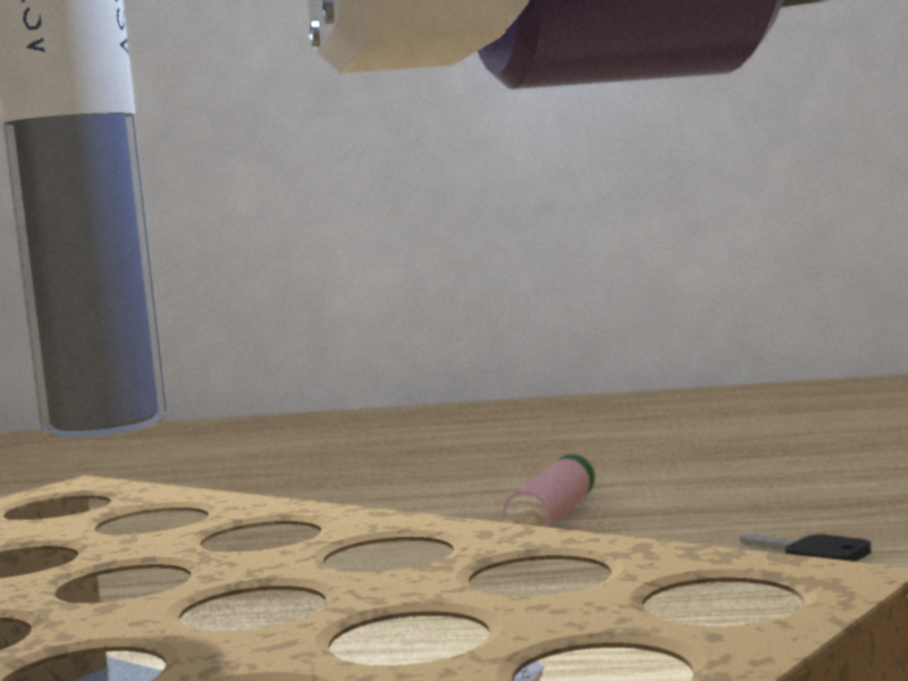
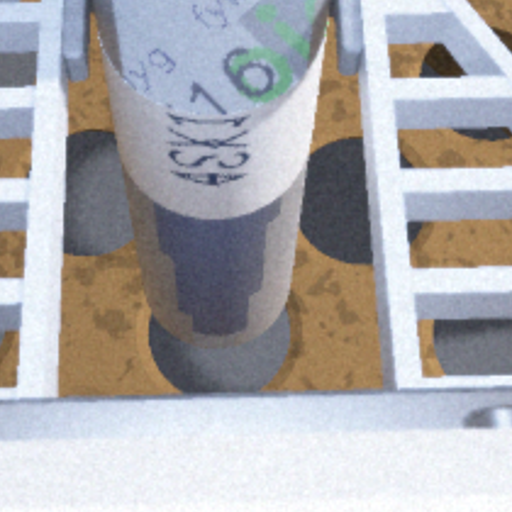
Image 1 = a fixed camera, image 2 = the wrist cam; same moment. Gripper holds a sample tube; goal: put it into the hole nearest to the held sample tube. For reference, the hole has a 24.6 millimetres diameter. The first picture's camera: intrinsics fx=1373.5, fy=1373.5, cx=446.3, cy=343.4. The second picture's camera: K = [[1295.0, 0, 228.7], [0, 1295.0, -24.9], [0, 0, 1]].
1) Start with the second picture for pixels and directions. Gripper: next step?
It's lined up and straight, so push it straight in.
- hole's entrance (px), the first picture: [123, 578]
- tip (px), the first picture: [105, 426]
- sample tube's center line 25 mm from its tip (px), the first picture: [89, 289]
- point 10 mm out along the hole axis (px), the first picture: [117, 525]
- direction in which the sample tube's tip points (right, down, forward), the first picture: [0.09, 0.99, 0.11]
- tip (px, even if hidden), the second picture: [216, 276]
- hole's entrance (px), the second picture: [219, 328]
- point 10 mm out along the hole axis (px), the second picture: [218, 311]
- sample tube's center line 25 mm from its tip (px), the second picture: [215, 218]
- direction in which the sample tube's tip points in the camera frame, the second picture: [0.00, 0.51, 0.86]
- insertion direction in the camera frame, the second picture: [0.00, 0.51, 0.86]
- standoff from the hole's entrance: 28.6 mm
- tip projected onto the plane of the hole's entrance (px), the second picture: [217, 328]
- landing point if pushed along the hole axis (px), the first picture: [123, 579]
